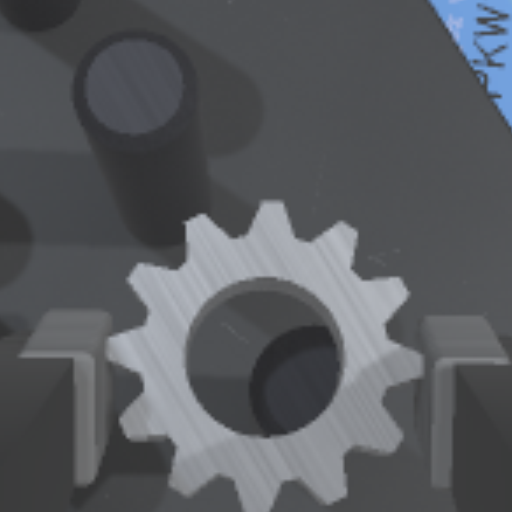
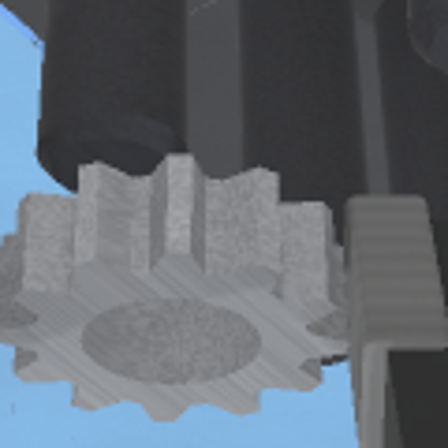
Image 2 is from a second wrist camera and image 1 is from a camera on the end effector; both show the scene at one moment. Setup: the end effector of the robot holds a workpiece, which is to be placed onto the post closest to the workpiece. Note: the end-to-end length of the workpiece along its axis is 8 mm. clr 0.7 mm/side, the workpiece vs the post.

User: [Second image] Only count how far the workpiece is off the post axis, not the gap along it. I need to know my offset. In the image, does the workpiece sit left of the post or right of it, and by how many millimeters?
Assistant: Right of it, 4.9 mm
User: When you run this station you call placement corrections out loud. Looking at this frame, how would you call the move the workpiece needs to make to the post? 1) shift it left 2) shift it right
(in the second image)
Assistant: 1
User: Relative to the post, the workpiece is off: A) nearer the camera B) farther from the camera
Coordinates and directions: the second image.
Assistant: B
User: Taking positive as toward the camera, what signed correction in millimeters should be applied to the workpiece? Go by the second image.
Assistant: +1.5 mm
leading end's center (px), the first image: (263, 365)
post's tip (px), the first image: (315, 389)
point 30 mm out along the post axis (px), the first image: (331, 355)
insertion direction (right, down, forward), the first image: [0.02, 0.18, 0.98]
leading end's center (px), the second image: (172, 246)
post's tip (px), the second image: (111, 171)
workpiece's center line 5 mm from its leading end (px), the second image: (171, 307)
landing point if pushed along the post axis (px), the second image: (172, 181)
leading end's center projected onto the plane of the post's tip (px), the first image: (262, 371)
